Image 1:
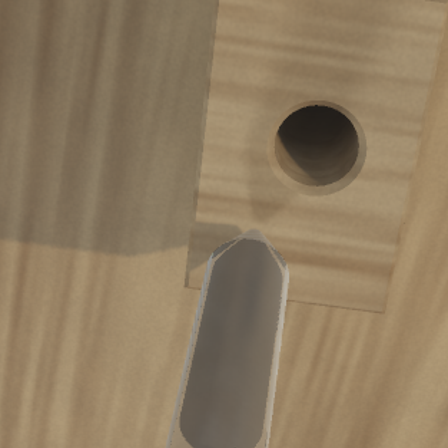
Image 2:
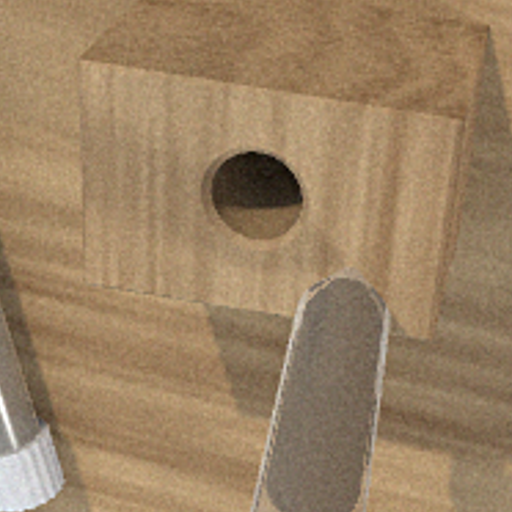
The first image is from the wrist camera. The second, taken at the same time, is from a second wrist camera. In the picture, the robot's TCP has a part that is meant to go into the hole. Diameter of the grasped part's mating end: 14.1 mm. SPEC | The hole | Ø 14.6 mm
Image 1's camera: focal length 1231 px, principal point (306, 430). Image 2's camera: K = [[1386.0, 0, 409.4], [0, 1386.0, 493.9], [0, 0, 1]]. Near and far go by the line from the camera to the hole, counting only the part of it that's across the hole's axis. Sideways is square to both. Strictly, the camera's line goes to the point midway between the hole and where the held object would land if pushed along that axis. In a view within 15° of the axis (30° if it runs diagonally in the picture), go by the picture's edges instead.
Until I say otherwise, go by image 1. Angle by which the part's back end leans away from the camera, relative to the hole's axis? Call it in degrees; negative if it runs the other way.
4.4

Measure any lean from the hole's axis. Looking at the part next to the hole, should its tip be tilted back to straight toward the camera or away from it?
Its tip should be tilted back away from the camera.

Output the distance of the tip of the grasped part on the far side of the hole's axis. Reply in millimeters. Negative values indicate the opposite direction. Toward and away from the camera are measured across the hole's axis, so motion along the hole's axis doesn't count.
15.2

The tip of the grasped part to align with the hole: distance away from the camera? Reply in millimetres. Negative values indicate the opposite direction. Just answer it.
-15.2

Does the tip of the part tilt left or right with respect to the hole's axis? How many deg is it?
3.4° right

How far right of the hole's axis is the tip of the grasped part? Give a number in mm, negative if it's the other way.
-10.6

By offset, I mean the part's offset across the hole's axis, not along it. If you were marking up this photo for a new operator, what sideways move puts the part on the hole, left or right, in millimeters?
Right, 10.6 mm
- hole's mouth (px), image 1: (316, 149)
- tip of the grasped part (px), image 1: (254, 237)
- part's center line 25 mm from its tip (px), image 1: (240, 315)
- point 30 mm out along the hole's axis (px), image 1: (319, 223)
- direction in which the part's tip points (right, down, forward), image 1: [0.06, -0.62, 0.78]
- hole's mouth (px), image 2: (254, 199)
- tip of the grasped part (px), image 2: (350, 276)
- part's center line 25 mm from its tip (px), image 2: (334, 364)
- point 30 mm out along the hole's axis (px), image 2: (206, 287)
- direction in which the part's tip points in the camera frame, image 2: [0.06, -0.62, 0.78]
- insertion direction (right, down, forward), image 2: [0.13, -0.57, 0.81]
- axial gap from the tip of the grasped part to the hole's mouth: 3.3 mm
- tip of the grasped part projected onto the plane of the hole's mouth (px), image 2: (353, 267)
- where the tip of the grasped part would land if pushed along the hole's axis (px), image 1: (254, 229)

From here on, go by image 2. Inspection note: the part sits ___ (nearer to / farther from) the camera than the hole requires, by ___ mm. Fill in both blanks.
Farther from, 3.0 mm

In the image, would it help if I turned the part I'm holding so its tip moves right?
Yes

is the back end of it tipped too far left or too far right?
right
